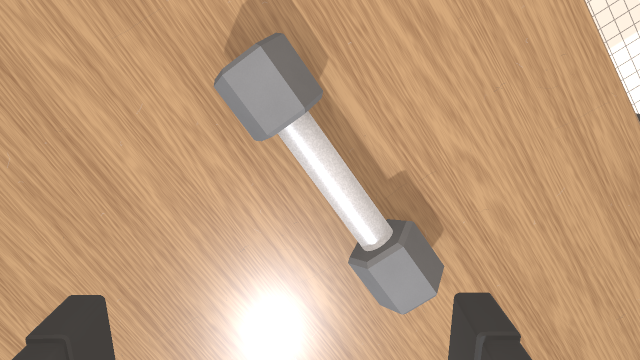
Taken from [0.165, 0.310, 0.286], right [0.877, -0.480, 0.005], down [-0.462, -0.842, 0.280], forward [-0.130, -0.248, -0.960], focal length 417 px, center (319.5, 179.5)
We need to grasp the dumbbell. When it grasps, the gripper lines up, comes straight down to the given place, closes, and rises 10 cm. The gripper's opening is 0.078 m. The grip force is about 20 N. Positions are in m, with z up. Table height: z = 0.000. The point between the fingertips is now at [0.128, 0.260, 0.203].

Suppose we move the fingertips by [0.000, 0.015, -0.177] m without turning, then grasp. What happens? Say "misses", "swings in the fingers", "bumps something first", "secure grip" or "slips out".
slips out

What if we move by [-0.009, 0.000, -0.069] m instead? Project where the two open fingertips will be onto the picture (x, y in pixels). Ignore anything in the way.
[176, 233] and [375, 232]

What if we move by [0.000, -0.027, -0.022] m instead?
[202, 355] and [462, 353]

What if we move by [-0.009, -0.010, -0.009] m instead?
[123, 357] and [422, 355]
